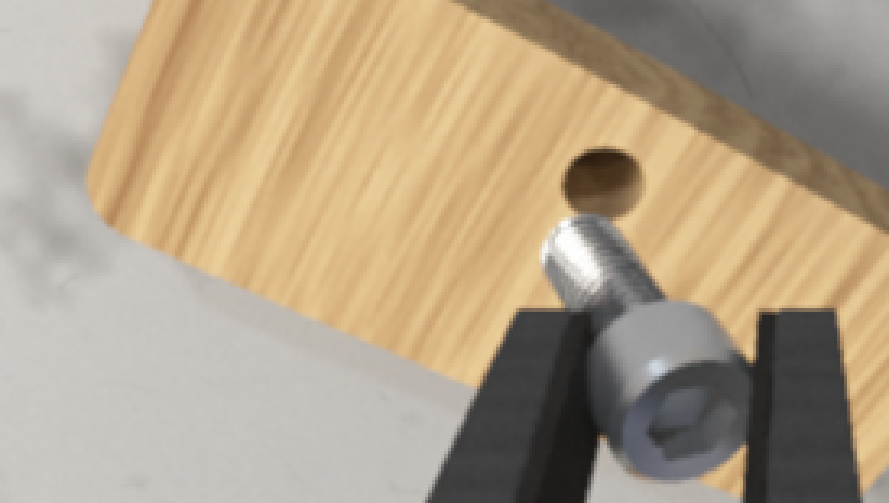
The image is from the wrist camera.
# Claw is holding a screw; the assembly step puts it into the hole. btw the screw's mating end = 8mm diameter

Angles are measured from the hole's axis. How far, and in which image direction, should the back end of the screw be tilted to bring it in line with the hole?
15.5° to the left
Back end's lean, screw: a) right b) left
a
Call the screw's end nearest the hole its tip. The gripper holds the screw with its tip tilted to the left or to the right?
The tip is tilted to the left.
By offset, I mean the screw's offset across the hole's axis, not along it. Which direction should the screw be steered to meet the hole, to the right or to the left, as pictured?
It should be steered to the right.
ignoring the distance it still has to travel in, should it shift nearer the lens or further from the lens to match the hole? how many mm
further from the lens, 6 mm
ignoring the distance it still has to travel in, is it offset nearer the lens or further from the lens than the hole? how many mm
nearer the lens, 6 mm
